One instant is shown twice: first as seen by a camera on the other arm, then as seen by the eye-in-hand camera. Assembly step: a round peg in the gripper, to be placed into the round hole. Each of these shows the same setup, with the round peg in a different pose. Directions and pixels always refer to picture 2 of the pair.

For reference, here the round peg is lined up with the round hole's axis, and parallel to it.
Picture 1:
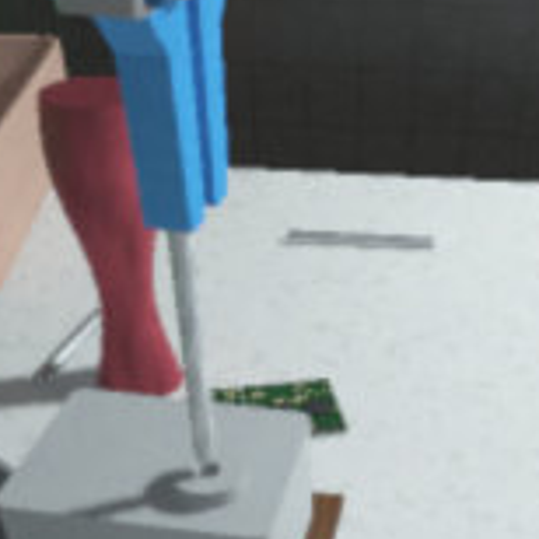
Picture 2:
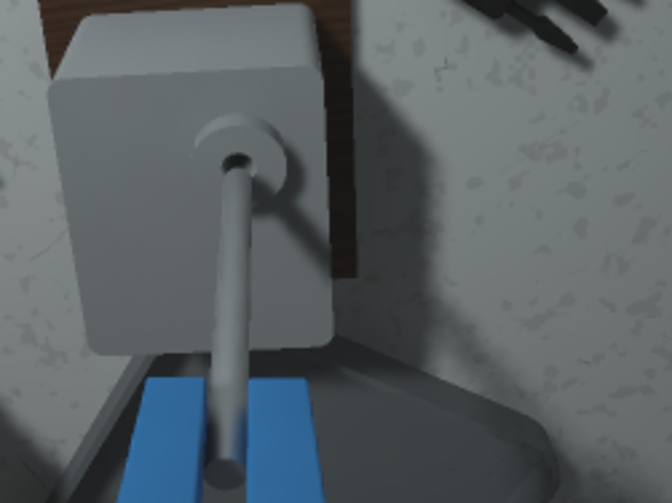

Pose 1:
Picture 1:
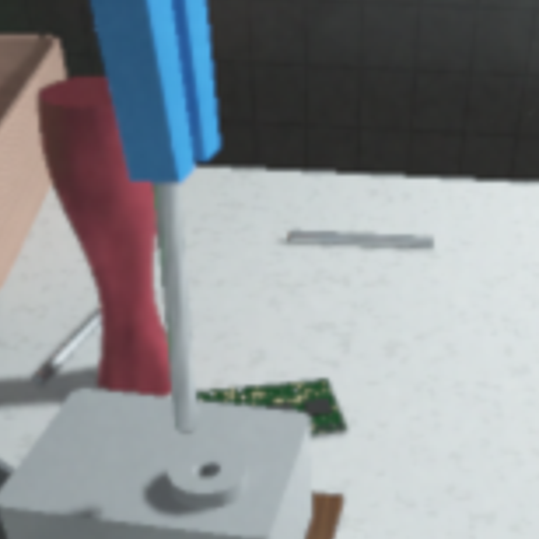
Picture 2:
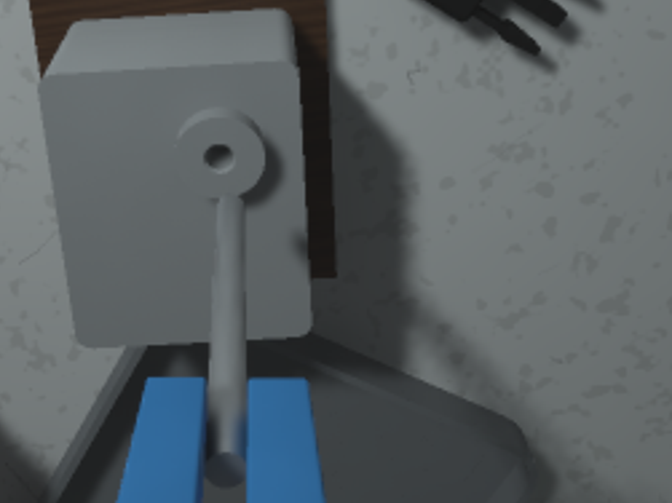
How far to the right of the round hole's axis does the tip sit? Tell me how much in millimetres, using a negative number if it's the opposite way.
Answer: 3
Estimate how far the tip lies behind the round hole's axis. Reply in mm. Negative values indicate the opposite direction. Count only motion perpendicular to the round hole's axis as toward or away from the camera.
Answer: 3
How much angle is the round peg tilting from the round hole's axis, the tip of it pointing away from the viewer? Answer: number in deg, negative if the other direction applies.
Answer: 3
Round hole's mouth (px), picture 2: [219, 158]
